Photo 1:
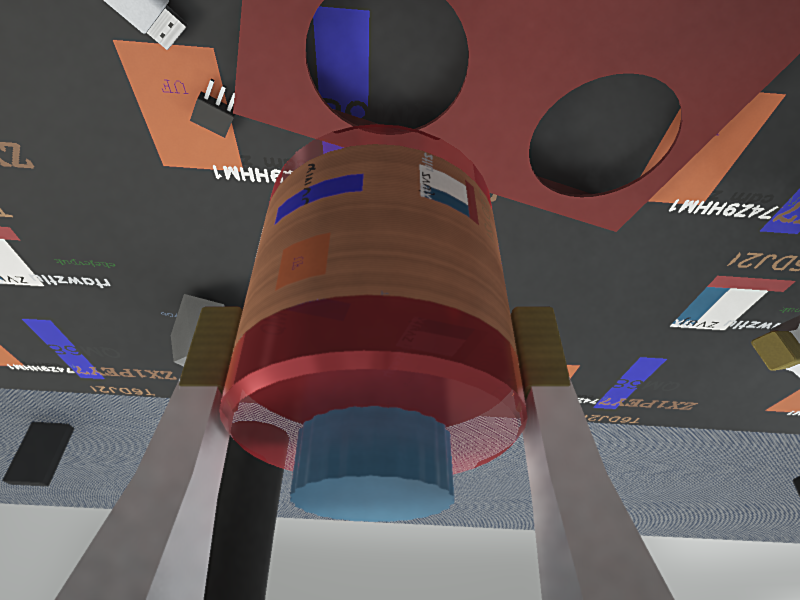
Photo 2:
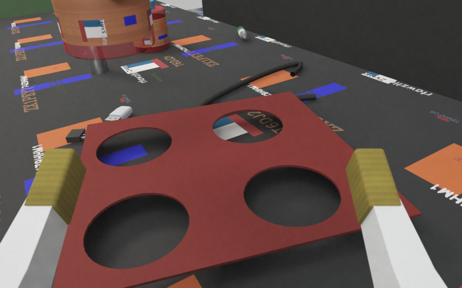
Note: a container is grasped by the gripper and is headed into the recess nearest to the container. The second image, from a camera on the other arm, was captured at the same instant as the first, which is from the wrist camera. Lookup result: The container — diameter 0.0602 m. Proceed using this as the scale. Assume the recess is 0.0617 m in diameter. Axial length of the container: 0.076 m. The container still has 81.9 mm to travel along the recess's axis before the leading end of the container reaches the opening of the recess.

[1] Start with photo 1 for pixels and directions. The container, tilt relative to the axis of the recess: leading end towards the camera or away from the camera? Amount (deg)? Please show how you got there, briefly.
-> Leading end at (381, 216)
50 mm back along its center line: (376, 375)
If it were straight, that would be at (369, 377)
The difference has a component of 2.7 px towards the camera
At about 2.12 px/mm, that's 2.7 / 2.12 = 1.3 mm
Its tail end leans asin(1.3 / 50) = 1° that way, so its leading end points away from the camera
=> 1° away

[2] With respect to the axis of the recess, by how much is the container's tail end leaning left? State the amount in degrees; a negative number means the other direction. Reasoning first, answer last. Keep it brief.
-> Leading end at (381, 216)
50 mm back along its center line: (376, 375)
If it were straight, that would be at (369, 377)
The difference has a component of 7.1 px right
At about 4.6 px/mm, that's 7.1 / 4.6 = 1.5 mm
Its tail end leans asin(1.5 / 50) = 2° that way, so its leading end points left
=> -2

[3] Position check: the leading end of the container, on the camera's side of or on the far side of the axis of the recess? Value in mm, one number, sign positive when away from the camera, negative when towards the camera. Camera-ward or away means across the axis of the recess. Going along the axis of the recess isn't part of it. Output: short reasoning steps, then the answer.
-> Photo 1: leading end at (381, 216), recess at (387, 64)
Photo 2: leading end at (112, 47), recess at (134, 145)
Let g be the gap along the axis, d the offset away from photo 1's camera, and s the offset to the right in photo 1
s ≈ 2.6 mm
In photo 1 it looks 38.1 mm out along the axis: 0.47 g + 0.88 d - 0.01 s = 38.1
In photo 2 it looks 70.3 mm out along the axis: 0.87 g - 0.07 d - 0.48 s = 70.3
Solving: g = 82.2 mm, d = -0.6 mm
=> -0.6

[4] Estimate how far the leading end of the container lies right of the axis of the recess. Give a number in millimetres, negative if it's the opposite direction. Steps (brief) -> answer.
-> Leading end at (381, 216), recess at (387, 64)
Gap along the axis ≈ 81.9 mm
Pushed straight in, it lands at (393, 64)
Its miss has a component of 6.8 px right
Scale that way ≈ 2.64 px/mm
Offset = 6.8 / 2.64 = 2.6 mm
=> 2.6
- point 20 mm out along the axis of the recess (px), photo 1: (384, 94)
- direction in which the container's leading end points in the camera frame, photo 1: [0.00, -0.79, 0.61]
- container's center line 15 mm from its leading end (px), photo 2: (107, 25)
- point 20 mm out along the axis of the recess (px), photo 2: (129, 123)
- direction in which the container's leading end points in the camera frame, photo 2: [0.02, 0.85, 0.53]
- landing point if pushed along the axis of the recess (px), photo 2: (136, 146)

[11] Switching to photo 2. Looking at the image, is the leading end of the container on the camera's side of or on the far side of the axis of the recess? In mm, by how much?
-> 2.5 mm to the camera's side

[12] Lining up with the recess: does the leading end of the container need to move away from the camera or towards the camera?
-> away
